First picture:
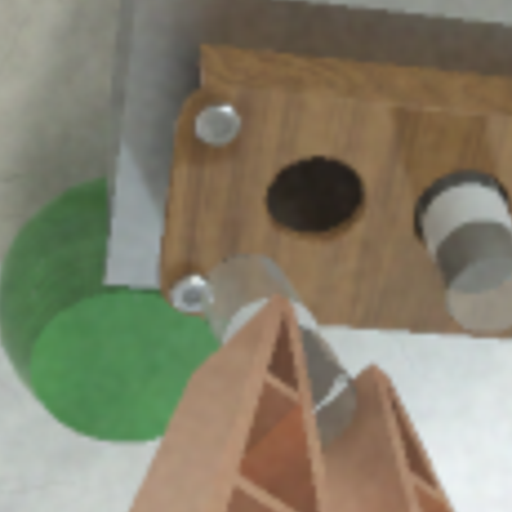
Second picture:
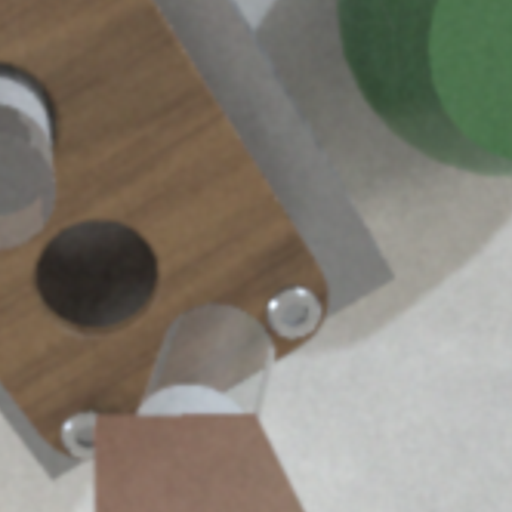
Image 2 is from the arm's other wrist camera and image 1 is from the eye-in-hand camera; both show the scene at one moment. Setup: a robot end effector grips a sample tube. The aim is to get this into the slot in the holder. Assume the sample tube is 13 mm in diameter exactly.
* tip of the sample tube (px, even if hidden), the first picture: (243, 293)
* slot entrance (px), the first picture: (315, 201)
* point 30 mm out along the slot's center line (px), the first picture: (340, 320)
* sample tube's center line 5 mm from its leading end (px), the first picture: (250, 305)
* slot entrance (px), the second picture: (97, 279)
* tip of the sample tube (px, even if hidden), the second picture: (219, 350)
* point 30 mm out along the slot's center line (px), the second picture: (116, 392)
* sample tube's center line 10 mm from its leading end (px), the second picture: (206, 393)
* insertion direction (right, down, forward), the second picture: [-0.11, -0.43, 0.89]
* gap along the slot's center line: 12.3 mm
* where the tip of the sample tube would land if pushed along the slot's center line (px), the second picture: (206, 306)
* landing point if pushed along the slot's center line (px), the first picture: (238, 246)
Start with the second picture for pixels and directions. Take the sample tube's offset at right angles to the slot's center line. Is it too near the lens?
No
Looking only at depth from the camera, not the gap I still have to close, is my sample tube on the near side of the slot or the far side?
It's on the far side.
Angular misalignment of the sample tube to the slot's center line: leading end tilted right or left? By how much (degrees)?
16° right
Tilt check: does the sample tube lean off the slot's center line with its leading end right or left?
right
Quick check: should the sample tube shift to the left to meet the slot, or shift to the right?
It should shift to the left.
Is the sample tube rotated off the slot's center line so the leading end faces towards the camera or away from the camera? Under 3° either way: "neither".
neither
